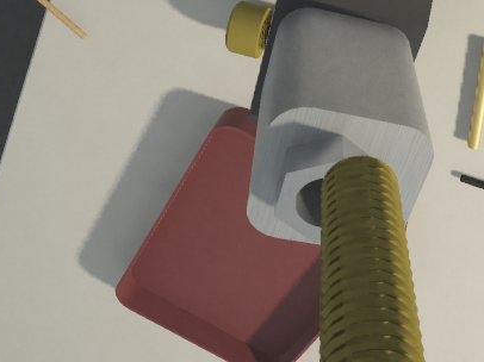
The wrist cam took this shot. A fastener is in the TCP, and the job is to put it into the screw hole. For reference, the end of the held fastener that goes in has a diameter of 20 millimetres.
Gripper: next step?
Swing the fastener's rear end 4 degrees farther from the camera, pivoting on its leading end. Move the fastener 8.8 mm left and 25.6 mm farther from the camera. Then slide it straight in.
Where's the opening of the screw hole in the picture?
(328, 203)
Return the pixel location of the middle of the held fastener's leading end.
(359, 185)
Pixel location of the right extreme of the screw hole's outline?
(362, 201)
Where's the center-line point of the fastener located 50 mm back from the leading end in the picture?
(370, 345)
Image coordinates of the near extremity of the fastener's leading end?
(358, 156)
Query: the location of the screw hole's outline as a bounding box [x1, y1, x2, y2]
[294, 177, 362, 227]
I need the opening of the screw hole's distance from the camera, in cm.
20.8 cm
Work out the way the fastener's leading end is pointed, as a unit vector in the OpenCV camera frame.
[-0.06, -0.47, 0.88]
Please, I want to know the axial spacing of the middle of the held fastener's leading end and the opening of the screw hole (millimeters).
21.2 mm
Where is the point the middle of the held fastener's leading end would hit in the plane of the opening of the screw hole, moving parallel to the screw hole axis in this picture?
(355, 135)
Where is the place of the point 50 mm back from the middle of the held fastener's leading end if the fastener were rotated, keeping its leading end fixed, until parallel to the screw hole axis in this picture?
(372, 357)
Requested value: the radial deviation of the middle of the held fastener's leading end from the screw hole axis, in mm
27.1 mm
